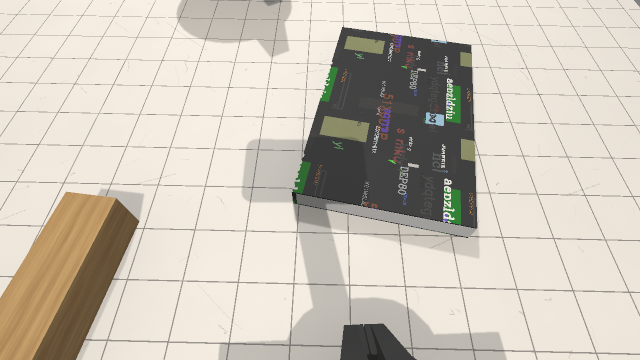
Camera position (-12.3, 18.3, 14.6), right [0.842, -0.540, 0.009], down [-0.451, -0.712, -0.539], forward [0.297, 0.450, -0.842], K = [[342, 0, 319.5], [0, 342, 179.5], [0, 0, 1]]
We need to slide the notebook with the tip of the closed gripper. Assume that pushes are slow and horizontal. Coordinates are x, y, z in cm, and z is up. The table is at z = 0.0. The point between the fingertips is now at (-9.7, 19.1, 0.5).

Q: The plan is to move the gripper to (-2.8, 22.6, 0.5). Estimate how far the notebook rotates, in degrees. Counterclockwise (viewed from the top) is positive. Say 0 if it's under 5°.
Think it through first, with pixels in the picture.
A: The push goes from (363, 334) to (435, 185).
In the picture, it goes mostly up.
The center of mass is at (393, 113).
The push's line passes right of the center of mass.
Pushing up, right of the center of mass, turns it counterclockwise.
Answer: 12
